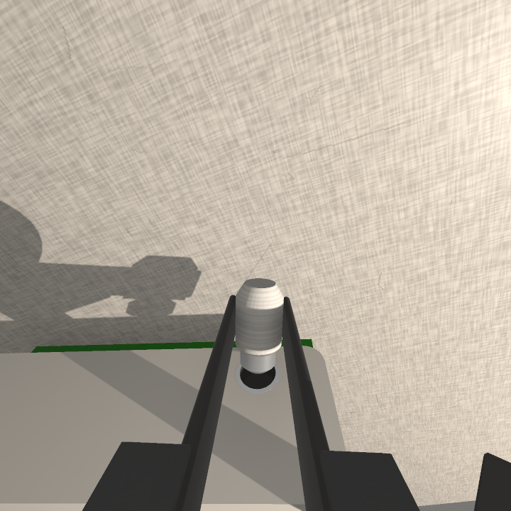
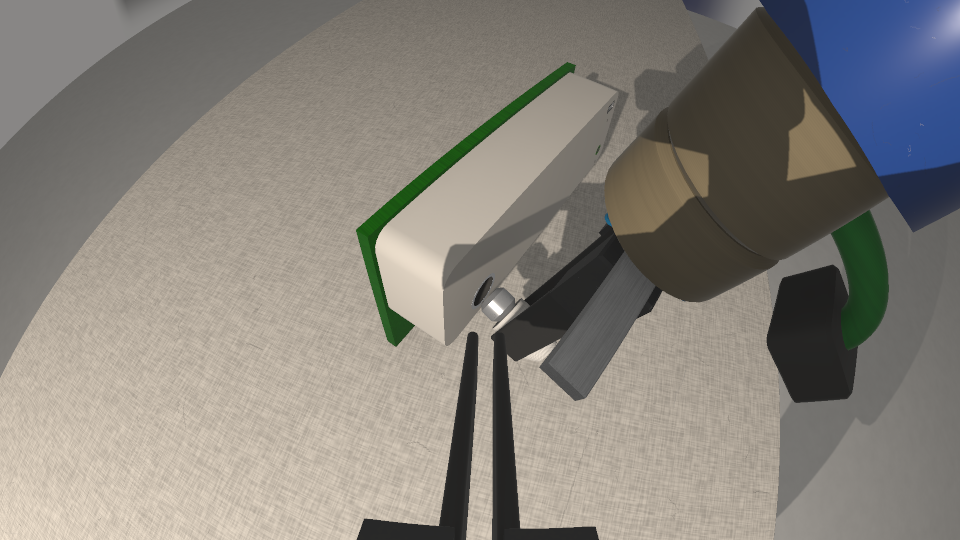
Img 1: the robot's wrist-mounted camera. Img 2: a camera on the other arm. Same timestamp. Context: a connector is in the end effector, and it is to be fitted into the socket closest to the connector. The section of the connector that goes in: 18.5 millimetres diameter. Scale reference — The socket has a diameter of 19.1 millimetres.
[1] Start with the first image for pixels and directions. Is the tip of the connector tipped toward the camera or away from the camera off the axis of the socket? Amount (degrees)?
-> toward, 18°

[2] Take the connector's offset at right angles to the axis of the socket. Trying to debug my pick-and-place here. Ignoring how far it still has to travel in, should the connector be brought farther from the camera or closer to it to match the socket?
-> Closer

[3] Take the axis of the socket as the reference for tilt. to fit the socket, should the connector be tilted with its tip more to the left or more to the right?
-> right

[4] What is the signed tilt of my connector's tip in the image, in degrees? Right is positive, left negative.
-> -6°

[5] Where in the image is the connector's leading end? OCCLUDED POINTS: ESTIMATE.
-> (257, 365)

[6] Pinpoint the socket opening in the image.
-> (257, 372)

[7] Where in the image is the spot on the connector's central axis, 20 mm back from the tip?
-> (258, 331)

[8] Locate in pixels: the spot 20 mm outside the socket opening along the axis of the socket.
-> (255, 346)

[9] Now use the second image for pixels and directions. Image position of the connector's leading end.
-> (489, 296)

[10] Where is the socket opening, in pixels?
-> (483, 291)

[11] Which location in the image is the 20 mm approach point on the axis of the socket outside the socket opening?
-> (513, 309)

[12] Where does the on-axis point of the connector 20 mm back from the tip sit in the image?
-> (514, 320)

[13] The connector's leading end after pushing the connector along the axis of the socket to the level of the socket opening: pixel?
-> (483, 292)

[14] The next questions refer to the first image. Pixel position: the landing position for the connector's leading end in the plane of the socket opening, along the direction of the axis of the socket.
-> (258, 370)
